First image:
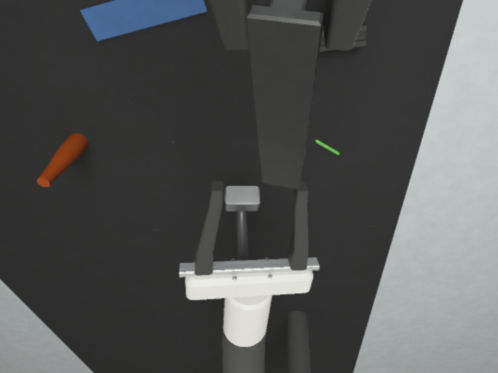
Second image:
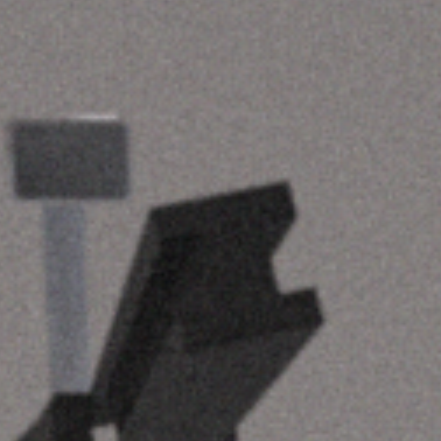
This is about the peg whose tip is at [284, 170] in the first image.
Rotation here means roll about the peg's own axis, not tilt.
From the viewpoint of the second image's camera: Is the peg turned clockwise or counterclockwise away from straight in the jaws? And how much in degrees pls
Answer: 9.8° counterclockwise

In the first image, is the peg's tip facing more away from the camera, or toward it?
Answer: Away

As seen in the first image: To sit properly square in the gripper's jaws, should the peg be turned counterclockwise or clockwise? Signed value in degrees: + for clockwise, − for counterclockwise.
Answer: -9.8

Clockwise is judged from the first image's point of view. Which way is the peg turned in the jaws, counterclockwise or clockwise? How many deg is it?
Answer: 9.8° clockwise

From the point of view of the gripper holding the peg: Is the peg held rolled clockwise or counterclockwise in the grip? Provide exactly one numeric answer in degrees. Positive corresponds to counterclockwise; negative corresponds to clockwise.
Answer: -9.8
